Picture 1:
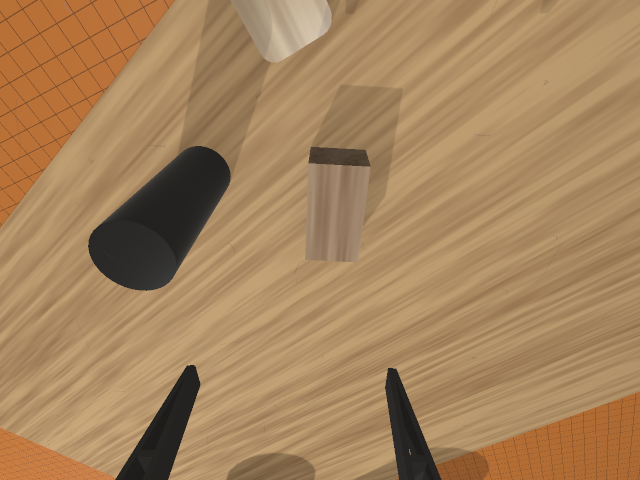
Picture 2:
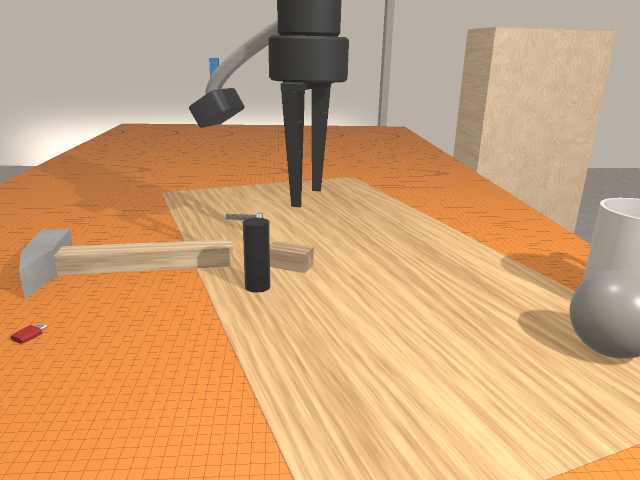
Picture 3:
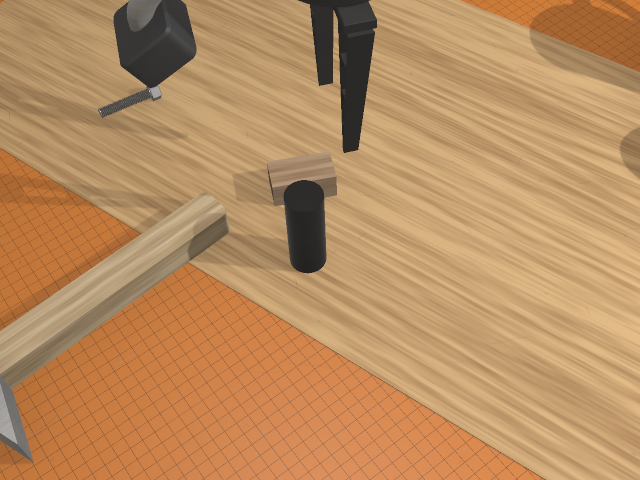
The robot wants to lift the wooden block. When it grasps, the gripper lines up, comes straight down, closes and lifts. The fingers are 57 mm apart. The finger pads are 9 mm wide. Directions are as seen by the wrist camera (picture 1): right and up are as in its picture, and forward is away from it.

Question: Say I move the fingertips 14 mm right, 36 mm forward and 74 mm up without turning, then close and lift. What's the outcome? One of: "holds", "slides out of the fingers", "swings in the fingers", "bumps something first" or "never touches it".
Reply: holds

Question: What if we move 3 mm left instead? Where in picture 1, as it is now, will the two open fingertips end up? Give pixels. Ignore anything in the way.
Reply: (186, 375) and (374, 377)

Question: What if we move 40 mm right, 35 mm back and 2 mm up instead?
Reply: (334, 433) and (618, 439)

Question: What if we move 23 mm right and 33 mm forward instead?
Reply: (283, 343) and (428, 345)

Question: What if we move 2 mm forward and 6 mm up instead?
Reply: (199, 354) and (385, 356)

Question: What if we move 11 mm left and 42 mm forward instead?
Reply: (207, 336) and (342, 338)

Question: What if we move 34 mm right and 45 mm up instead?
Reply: (310, 228) and (499, 229)

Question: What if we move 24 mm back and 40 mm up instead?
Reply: (163, 242) and (405, 244)

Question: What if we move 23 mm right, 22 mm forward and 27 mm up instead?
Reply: (281, 279) and (438, 280)
